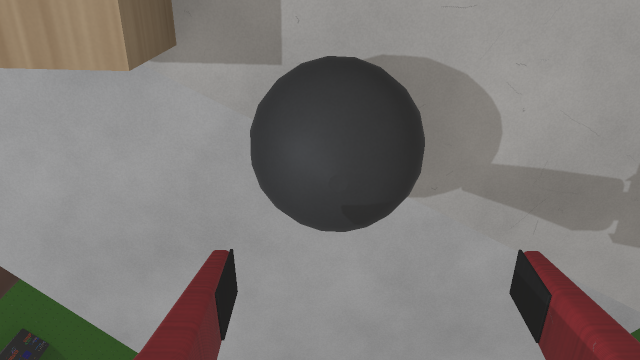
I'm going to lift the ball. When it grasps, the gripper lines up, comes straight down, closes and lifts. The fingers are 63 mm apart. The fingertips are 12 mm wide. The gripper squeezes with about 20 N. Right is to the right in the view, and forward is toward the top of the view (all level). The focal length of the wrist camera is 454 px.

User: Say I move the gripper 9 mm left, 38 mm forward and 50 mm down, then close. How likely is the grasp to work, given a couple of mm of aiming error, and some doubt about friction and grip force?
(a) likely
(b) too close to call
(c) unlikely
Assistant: c

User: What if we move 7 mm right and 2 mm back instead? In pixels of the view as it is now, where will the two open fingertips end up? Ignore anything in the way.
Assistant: (264, 276) and (541, 277)

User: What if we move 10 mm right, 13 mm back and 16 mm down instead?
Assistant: (287, 272) and (520, 273)

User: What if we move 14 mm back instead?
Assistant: (240, 317) and (502, 319)
